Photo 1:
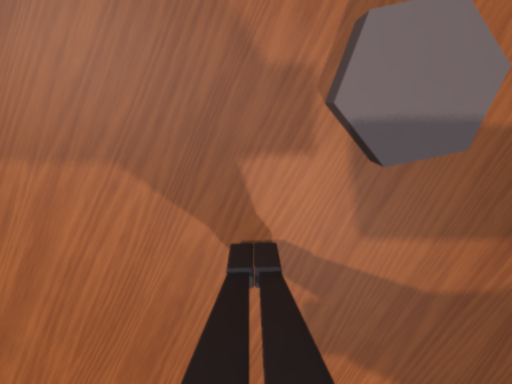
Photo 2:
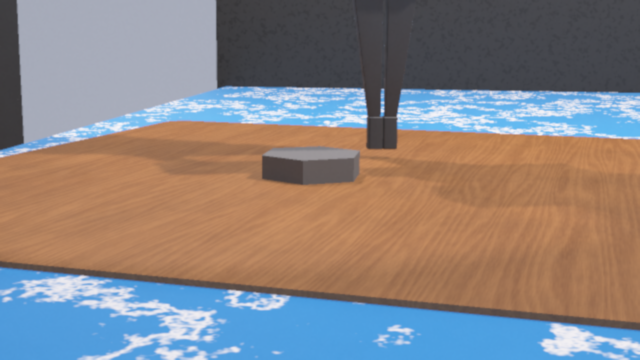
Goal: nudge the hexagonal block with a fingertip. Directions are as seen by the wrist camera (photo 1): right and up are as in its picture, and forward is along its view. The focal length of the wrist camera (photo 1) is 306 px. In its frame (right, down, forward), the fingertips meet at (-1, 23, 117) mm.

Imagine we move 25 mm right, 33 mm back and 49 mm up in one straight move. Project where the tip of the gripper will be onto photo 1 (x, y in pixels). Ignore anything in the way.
(343, 94)

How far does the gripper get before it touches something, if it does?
All the way
